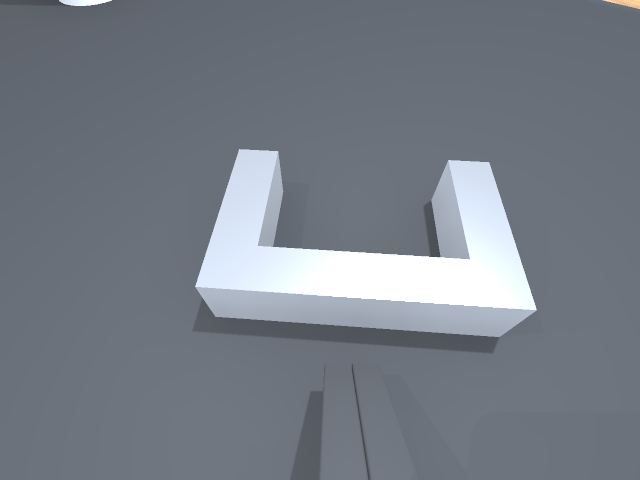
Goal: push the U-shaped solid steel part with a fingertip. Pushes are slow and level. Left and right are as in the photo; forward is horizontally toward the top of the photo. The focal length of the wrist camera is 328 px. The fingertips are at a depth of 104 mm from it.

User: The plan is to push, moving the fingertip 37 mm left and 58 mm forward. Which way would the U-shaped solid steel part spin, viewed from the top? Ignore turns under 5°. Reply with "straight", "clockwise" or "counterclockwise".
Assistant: clockwise

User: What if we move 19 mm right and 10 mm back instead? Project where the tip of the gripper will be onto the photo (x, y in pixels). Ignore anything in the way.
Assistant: (415, 430)
